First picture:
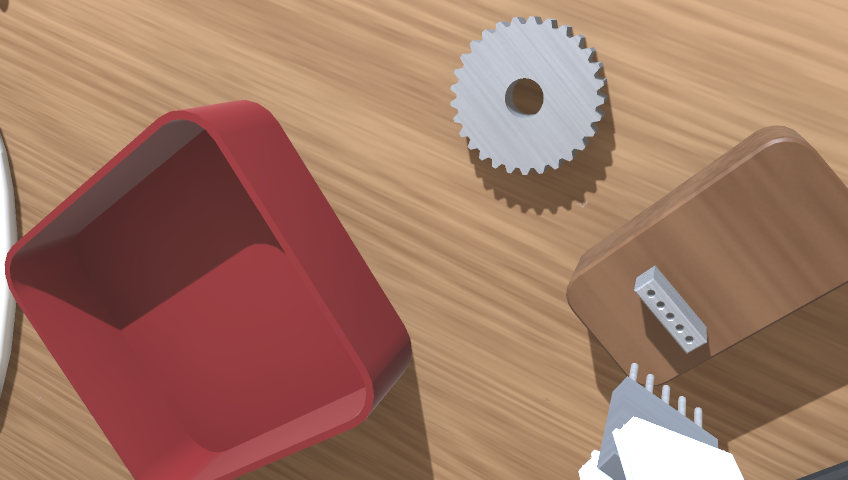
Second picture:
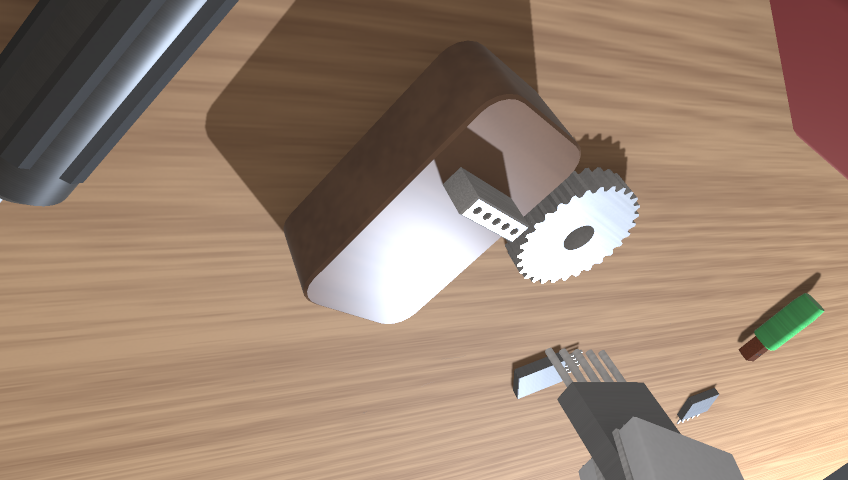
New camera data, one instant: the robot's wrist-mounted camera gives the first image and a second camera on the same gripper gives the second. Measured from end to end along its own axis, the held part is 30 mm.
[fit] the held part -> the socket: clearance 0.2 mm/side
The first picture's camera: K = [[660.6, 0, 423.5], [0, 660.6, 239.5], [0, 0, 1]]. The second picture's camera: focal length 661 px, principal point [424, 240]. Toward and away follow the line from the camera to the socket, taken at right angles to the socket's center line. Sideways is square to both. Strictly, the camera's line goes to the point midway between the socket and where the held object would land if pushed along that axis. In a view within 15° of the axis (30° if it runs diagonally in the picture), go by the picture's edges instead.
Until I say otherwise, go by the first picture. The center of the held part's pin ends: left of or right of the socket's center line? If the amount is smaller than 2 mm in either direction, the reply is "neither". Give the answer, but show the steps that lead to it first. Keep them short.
Leading end at [666, 388], socket at [670, 316]
Gap along the axis ≈ 34.1 mm
Pushed straight in, it lands at [670, 317]
Its miss has a component of 0.4 px right
Scale that way ≈ 4.57 px/mm
Offset = 0.4 / 4.57 = 0.1 mm
Answer: neither
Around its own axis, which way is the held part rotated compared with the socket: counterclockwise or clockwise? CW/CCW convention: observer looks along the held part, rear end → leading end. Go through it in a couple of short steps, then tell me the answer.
Across its leading end, its midline runs from [631, 364] to [701, 412]
Matched to the socket, that would run from [640, 357] to [692, 418]
So it's rolled about 16° counterclockwise
Answer: counterclockwise
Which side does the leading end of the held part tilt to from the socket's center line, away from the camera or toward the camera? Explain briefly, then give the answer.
If it were straight, the held part would be seen about 29° from end-on
It's seen about 33° from end-on
Its rear end leans 33 - 29 = 4° away from the camera, so its leading end points toward the camera
Answer: toward
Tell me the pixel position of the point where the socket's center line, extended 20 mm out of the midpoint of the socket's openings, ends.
[667, 354]
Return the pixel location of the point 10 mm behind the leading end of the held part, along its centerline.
[663, 419]
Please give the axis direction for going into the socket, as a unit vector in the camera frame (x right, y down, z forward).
[0.36, -0.29, 0.89]
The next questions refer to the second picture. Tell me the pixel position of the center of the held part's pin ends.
[575, 351]
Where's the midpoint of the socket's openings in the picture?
[496, 221]
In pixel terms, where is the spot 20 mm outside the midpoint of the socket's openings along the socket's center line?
[540, 292]
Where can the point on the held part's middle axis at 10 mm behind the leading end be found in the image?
[605, 396]
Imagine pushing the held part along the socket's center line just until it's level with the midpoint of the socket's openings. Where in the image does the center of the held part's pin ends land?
[496, 221]
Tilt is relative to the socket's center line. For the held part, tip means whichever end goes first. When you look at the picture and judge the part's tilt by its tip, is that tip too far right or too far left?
The tip is too far left.
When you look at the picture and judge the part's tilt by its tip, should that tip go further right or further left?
The tip should go further right.
